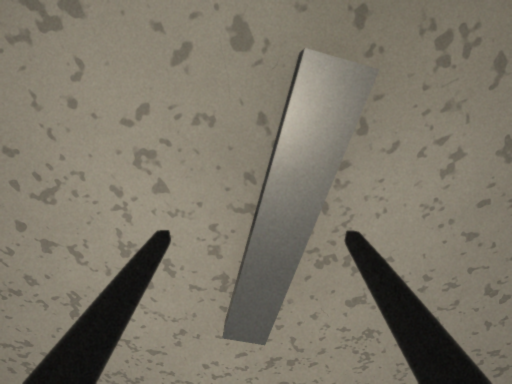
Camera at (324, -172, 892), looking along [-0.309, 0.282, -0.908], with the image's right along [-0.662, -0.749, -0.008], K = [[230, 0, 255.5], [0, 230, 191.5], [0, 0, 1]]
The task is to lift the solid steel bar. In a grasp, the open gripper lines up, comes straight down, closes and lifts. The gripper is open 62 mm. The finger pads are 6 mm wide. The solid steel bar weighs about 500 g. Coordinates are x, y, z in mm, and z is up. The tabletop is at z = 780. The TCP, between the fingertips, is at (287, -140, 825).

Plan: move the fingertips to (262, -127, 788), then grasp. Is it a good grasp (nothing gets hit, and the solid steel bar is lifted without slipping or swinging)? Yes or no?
Yes

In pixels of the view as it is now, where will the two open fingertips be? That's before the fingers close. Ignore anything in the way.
(213, 237) and (326, 238)

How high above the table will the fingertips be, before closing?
8 mm

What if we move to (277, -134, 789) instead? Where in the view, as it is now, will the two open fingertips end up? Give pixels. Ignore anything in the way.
(202, 213) and (322, 214)

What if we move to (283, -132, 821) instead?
(167, 249) and (329, 250)

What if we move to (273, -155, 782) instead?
(238, 189) and (356, 190)
